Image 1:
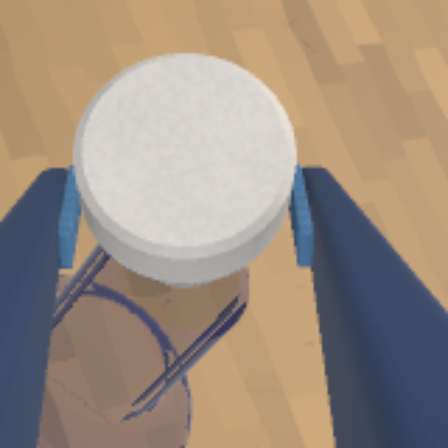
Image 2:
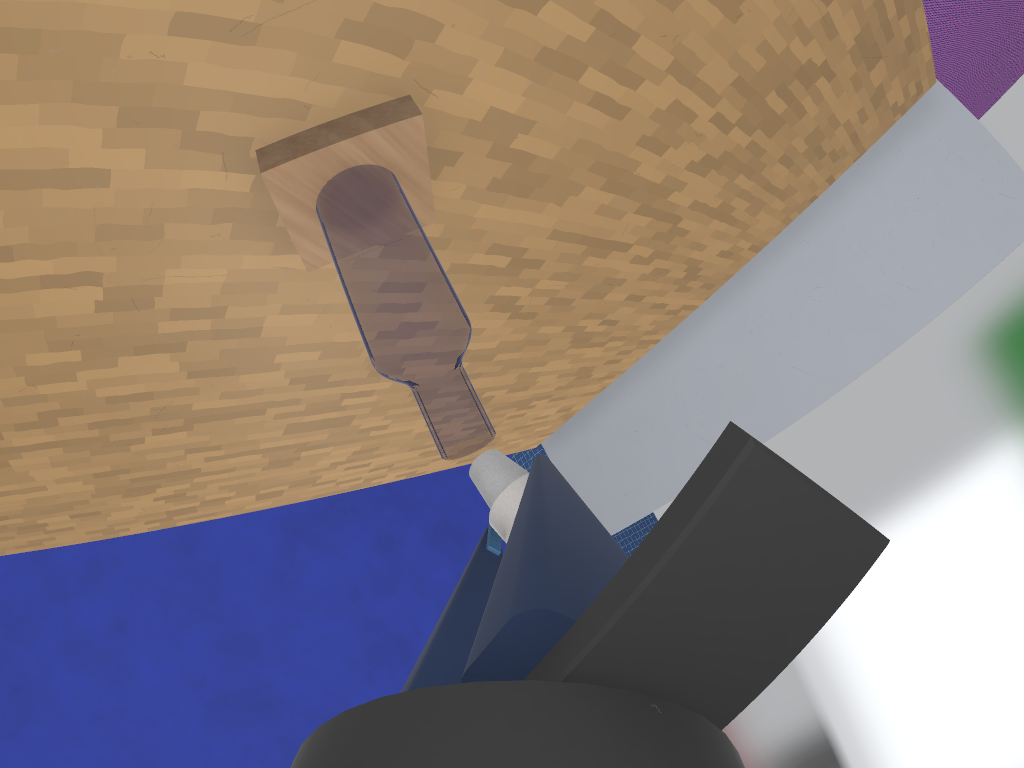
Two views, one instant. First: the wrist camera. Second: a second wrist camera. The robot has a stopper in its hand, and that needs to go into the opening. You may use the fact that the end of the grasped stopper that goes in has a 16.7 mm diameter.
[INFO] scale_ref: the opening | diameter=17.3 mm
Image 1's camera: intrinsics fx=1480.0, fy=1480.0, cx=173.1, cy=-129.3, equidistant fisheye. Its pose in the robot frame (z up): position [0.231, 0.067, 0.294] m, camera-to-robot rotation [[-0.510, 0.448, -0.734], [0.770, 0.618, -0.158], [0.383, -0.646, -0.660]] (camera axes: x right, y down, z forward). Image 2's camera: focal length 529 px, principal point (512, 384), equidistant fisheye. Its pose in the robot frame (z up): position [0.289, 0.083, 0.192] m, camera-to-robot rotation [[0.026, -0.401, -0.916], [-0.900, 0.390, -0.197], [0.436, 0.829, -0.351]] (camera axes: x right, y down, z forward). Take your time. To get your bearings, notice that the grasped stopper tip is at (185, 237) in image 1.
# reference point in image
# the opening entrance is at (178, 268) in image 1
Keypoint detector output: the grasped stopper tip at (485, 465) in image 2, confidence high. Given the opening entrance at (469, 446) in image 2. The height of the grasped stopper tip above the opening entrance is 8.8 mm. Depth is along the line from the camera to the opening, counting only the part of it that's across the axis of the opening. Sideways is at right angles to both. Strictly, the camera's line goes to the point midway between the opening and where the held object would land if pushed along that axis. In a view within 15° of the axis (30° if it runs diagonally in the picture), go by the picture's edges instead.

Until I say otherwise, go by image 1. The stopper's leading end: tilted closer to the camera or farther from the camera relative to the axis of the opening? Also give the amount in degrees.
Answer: 23 degrees farther
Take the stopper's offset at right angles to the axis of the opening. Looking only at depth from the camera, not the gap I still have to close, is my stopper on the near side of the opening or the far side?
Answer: It's on the near side.
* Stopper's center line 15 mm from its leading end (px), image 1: (184, 193)
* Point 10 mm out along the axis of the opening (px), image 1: (210, 231)
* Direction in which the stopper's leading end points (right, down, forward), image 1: [0.01, 0.55, 0.84]
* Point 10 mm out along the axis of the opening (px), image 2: (481, 472)
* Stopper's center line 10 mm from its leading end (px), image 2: (503, 484)
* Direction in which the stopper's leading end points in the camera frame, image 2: [-0.60, -0.52, 0.62]
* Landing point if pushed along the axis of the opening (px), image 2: (474, 442)
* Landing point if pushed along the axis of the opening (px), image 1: (157, 269)
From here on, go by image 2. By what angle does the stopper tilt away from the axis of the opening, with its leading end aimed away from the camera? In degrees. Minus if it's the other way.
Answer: 21
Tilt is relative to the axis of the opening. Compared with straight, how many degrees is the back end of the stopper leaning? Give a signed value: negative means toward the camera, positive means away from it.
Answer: -21°
